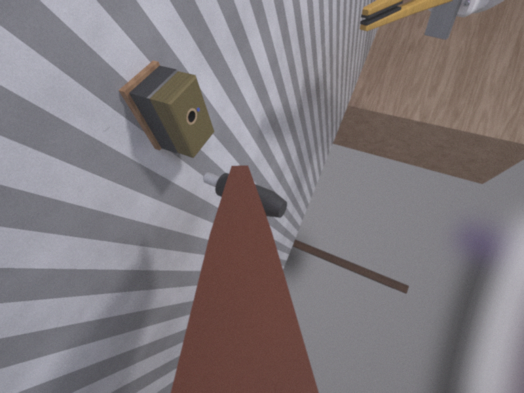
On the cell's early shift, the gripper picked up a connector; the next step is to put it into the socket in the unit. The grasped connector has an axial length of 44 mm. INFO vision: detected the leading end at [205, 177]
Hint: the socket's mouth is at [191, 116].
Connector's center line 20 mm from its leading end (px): [238, 190]
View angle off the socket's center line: 53 deg
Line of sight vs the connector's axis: 54 deg
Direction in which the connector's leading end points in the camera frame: [-0.84, -0.34, 0.42]
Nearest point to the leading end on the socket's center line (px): [226, 126]
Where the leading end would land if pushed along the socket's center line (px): [171, 164]
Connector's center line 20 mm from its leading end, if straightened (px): [240, 190]
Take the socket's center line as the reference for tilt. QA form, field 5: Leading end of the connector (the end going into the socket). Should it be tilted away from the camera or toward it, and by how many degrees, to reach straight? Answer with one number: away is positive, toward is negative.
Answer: -5°
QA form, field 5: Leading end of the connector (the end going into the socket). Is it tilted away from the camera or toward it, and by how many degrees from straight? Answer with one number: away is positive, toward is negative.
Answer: 5°
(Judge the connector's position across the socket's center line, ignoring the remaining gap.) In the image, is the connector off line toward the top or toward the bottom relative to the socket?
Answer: Toward the bottom
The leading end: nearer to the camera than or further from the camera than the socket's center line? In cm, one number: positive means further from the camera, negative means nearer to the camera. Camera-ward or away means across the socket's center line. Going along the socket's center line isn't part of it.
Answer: -0.49
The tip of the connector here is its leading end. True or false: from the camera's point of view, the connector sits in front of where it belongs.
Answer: True
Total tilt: 6 deg
